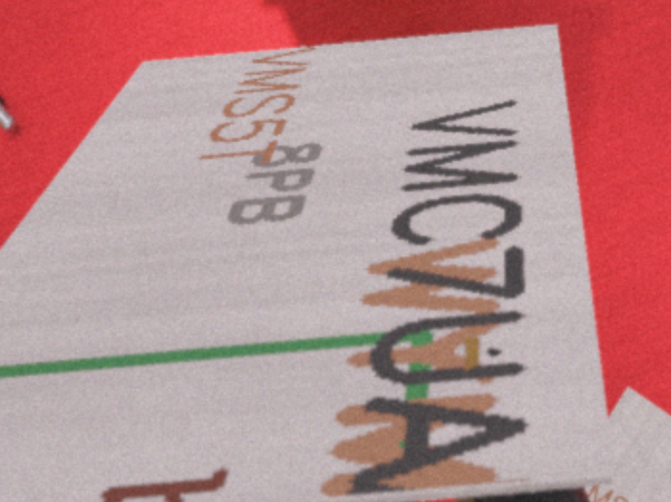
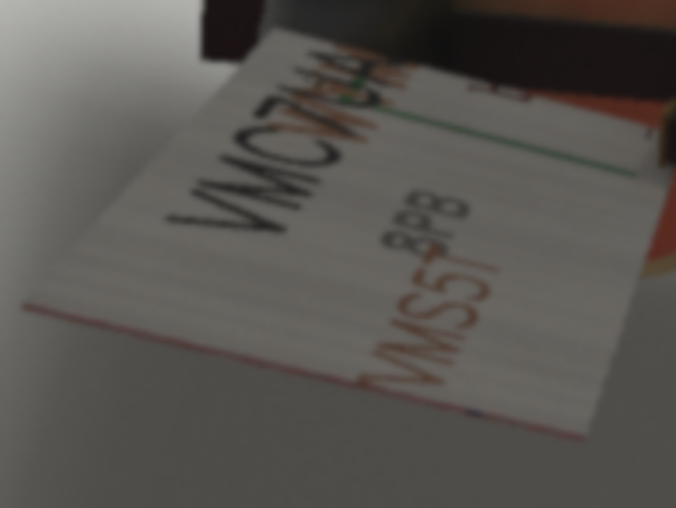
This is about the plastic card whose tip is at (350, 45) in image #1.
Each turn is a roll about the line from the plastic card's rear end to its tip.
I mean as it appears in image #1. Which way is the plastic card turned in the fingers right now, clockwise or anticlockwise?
anticlockwise

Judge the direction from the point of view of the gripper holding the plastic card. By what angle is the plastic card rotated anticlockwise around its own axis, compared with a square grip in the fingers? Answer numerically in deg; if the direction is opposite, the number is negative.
+10.3

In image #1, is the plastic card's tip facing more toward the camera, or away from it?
away
